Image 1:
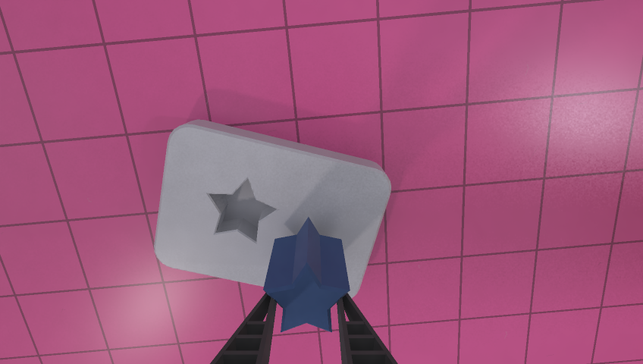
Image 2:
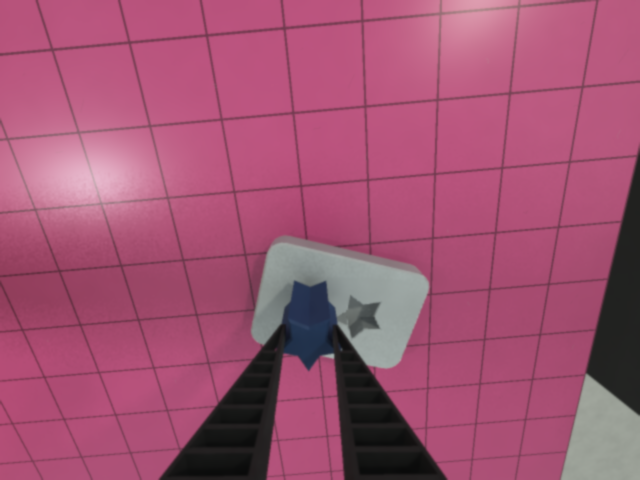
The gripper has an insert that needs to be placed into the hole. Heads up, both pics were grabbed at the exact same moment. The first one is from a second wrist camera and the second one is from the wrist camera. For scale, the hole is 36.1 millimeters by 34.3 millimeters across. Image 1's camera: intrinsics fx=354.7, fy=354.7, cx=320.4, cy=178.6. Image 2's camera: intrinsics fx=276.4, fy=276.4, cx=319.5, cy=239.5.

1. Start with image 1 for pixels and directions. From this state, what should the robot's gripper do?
Turn the insert 13° clockwise, as seen from its tail end. Move the insert 38.7 mm left and 8.8 mm towards the camera. Then guide it straight in.
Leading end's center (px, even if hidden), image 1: (308, 247)
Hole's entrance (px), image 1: (240, 212)
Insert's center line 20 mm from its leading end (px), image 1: (307, 267)
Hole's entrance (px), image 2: (359, 317)
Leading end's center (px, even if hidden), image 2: (310, 299)
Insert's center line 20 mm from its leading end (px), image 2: (309, 315)
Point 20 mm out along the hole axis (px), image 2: (364, 334)
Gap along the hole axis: 5.3 mm
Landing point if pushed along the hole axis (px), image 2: (310, 295)
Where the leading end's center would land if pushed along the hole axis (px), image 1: (308, 243)
